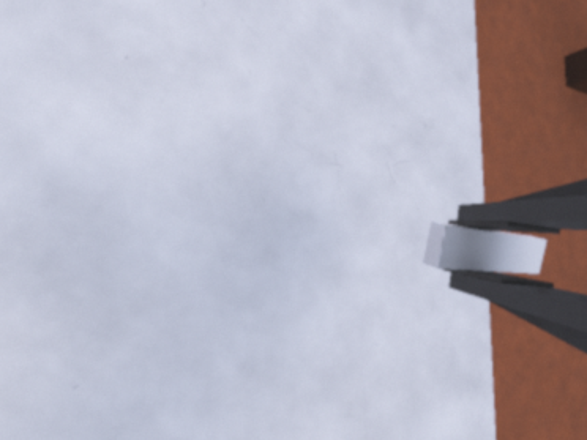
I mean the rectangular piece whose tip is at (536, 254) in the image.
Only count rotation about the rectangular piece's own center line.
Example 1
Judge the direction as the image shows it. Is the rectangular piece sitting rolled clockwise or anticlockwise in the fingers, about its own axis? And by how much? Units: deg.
7° clockwise
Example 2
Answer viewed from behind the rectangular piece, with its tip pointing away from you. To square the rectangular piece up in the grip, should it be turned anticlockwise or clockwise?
Anticlockwise
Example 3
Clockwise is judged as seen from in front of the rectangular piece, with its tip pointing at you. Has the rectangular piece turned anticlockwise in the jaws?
Yes
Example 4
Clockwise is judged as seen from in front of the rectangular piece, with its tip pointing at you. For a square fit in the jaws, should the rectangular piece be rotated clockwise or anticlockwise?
Clockwise
